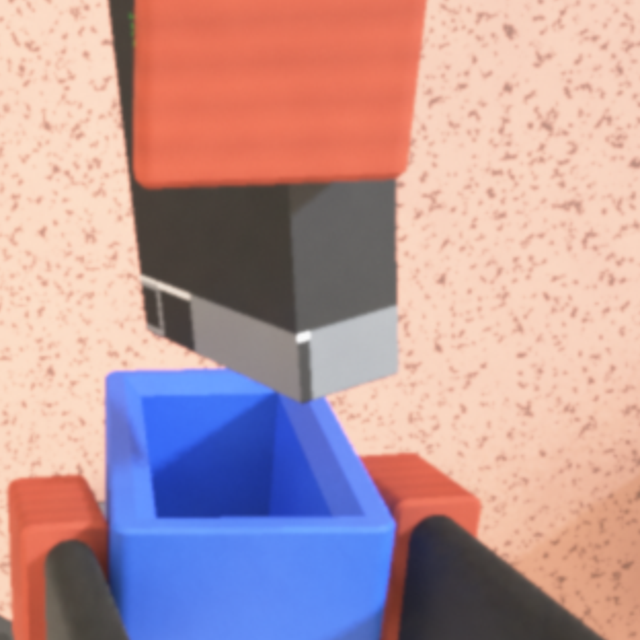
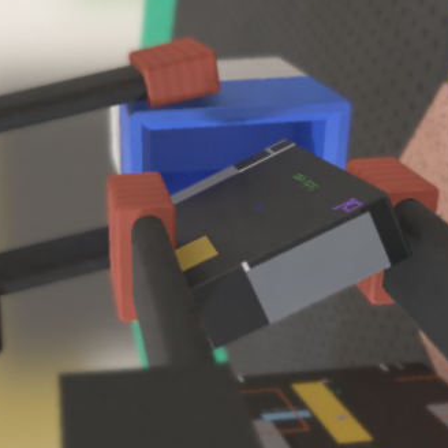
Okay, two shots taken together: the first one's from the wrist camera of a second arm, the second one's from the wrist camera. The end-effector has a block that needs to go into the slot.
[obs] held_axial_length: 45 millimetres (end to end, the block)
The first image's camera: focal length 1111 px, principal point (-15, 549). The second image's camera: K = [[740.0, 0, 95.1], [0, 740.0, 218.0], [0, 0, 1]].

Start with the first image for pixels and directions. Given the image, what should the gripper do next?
Tilt the block's back end 7 degrees right, pivoting on its tip. Twist it 24 degrees clockwise, as seen from its back end. Shift the block 2.8 mm left and 5.3 mm farther from the camera. Then guide it straight in.
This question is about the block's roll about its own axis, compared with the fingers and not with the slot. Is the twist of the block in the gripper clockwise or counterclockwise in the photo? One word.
counterclockwise
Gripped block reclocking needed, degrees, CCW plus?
-24°
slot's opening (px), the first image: (226, 434)
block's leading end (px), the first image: (258, 351)
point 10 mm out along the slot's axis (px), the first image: (231, 344)
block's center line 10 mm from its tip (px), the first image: (251, 249)
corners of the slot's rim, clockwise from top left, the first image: (141, 380), (279, 377), (339, 507), (157, 509)
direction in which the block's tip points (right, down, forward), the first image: [0.18, 0.87, 0.45]
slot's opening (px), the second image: (239, 166)
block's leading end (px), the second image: (224, 196)
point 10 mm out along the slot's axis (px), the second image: (252, 182)
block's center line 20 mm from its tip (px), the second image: (251, 224)
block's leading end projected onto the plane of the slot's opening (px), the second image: (212, 177)
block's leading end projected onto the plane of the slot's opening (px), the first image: (252, 455)
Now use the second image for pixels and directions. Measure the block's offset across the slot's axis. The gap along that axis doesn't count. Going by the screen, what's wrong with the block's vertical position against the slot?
It's low
